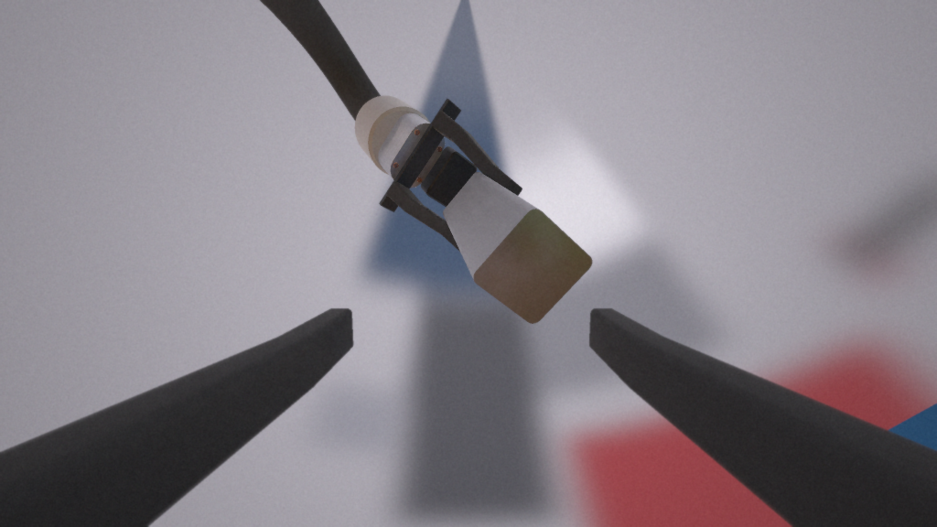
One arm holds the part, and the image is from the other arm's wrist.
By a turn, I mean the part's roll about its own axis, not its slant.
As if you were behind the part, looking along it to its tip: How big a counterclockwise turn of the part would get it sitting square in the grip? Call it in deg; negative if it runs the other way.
-5
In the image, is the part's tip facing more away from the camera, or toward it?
Toward
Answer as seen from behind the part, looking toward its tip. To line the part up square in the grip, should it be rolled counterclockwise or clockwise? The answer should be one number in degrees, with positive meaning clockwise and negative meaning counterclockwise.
5
